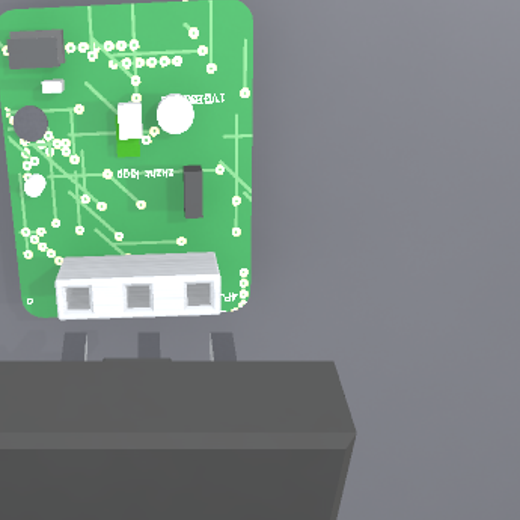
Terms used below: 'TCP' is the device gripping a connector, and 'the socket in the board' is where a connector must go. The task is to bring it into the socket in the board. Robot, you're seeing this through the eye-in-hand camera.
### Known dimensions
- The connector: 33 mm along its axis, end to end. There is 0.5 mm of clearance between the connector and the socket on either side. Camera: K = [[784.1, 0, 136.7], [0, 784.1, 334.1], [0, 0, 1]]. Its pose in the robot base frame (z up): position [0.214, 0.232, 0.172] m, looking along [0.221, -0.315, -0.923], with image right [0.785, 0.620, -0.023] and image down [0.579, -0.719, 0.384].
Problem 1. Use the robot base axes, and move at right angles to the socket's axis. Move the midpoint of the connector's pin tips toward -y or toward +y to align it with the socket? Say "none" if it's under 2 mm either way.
-y
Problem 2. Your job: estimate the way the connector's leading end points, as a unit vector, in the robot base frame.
[-0.17, 0.18, -0.97]
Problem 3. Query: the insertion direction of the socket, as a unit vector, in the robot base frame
[0.00, 0.00, -1.00]
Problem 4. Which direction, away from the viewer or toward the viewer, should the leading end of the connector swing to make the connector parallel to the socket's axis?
away
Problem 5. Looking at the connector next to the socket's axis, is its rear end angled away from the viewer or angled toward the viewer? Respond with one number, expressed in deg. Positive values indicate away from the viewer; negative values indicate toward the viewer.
14
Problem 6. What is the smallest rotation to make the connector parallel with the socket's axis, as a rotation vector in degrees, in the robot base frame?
[-10, -10, 0]
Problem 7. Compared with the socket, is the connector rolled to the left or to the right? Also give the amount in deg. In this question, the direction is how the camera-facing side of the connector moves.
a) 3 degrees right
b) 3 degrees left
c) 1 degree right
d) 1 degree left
a
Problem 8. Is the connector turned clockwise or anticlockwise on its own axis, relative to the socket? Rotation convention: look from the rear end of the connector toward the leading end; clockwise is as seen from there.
clockwise
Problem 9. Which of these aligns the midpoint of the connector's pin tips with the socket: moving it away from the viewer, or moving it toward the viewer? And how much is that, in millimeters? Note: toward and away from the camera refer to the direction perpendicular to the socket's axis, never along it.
2.0 mm away
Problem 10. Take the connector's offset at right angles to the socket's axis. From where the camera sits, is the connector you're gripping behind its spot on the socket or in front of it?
In front
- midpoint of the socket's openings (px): (138, 298)
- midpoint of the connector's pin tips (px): (148, 340)
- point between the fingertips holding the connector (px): (137, 415)
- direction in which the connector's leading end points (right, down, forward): [0.00, -0.60, 0.80]
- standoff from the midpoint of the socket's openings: 26.0 mm
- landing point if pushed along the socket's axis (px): (149, 289)
